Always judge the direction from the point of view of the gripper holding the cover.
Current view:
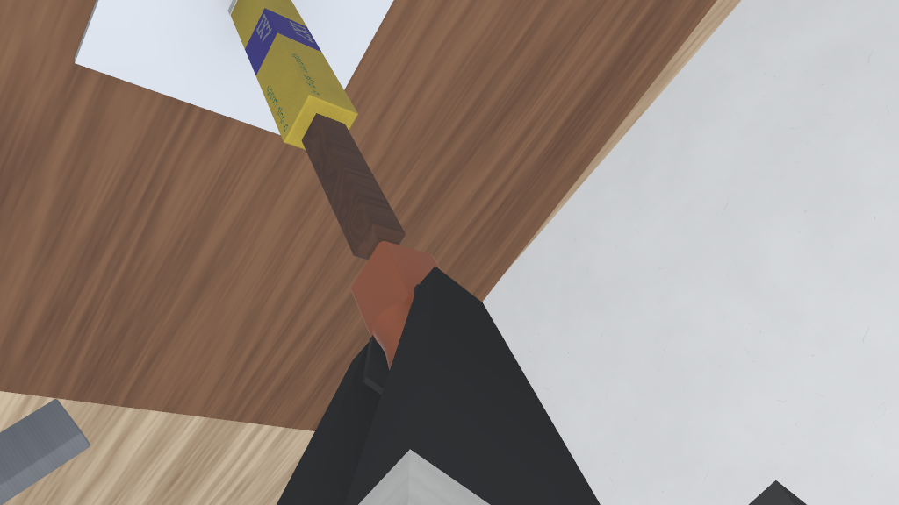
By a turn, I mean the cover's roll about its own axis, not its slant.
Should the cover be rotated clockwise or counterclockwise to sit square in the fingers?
Clockwise
